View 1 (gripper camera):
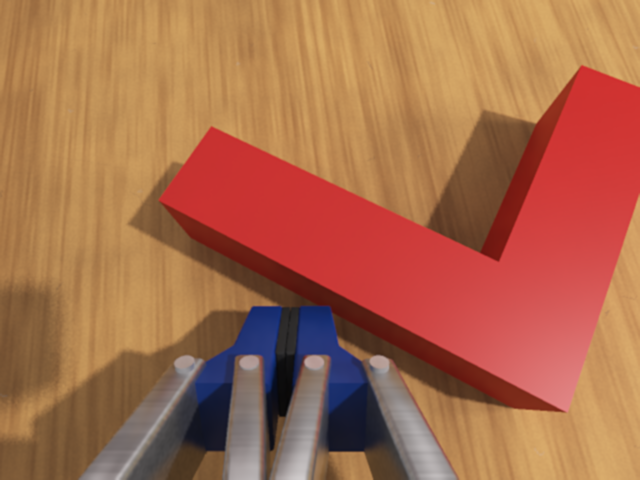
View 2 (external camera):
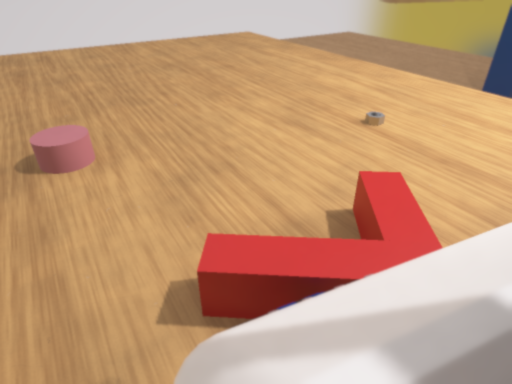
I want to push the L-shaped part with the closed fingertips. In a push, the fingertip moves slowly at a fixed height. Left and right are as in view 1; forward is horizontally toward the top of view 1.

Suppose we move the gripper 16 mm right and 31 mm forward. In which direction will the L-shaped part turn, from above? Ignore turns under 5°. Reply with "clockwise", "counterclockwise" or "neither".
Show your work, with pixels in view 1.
The push goes from (292, 336) to (341, 239).
In view 1, it goes mostly up.
The center of mass is at (441, 241).
The push's line passes left of the center of mass.
Pushing up, left of the center of mass, turns it clockwise.
Answer: clockwise

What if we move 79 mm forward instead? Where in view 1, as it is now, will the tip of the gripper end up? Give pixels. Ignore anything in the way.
(296, 116)

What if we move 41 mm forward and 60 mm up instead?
(275, 97)

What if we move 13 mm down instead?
(294, 341)

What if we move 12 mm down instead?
(294, 341)

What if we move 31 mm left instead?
(190, 337)
